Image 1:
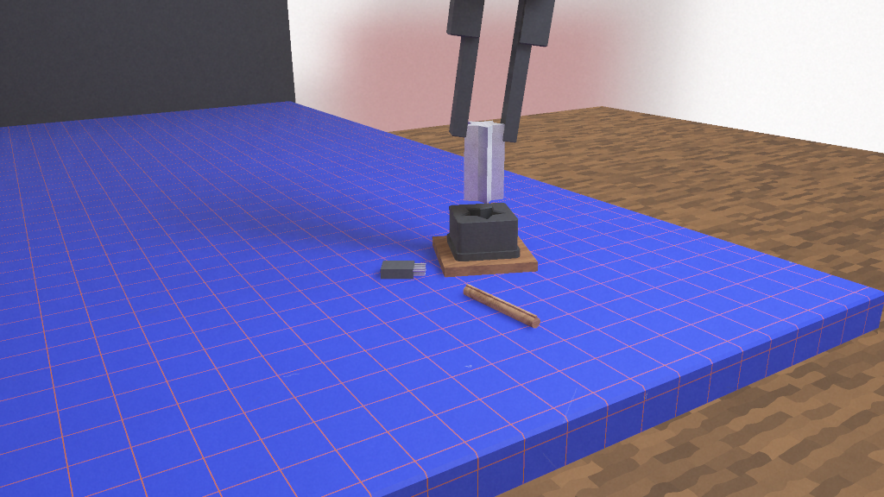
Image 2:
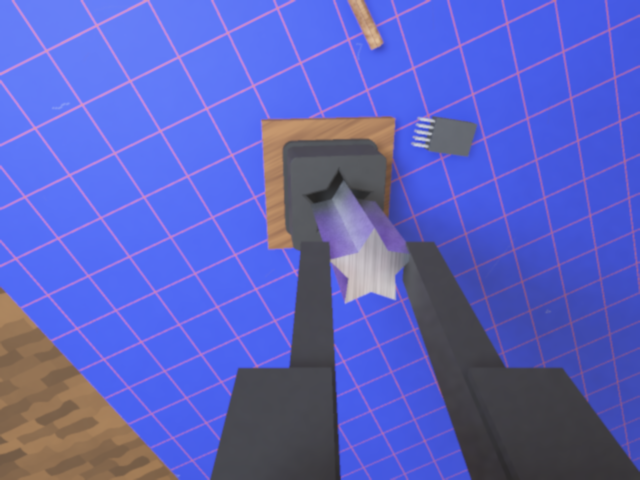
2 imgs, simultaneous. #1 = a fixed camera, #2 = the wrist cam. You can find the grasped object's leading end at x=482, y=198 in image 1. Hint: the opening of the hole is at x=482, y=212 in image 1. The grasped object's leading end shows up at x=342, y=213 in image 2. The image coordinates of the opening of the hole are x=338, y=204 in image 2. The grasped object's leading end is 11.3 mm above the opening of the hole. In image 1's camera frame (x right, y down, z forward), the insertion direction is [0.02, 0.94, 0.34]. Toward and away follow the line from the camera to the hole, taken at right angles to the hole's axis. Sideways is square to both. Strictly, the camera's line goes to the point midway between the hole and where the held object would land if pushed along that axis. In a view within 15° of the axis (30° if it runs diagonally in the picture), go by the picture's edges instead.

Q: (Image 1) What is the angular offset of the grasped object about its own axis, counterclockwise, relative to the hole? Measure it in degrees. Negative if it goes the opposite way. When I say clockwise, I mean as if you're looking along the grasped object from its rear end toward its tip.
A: 0
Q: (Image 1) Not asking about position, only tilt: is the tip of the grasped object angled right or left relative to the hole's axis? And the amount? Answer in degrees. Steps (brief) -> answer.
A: Tip at x=482, y=198
50 mm back along its center line: x=483, y=134
If it were straight, that would be at x=483, y=134
The difference has a component of 0.4 px right
At about 1.33 px/mm, that's 0.4 / 1.33 = 0.3 mm
Its rear end leans asin(0.3 / 50) = 0° that way
Final answer: 0 deg
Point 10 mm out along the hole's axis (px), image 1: x=482, y=199
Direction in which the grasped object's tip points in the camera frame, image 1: [0.01, 0.94, 0.34]
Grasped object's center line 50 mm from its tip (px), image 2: x=367, y=260
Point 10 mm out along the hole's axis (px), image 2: x=342, y=211
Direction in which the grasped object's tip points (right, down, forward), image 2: [-0.13, -0.40, 0.90]
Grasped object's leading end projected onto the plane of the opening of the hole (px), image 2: x=338, y=205
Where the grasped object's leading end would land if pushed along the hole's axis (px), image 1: x=482, y=212
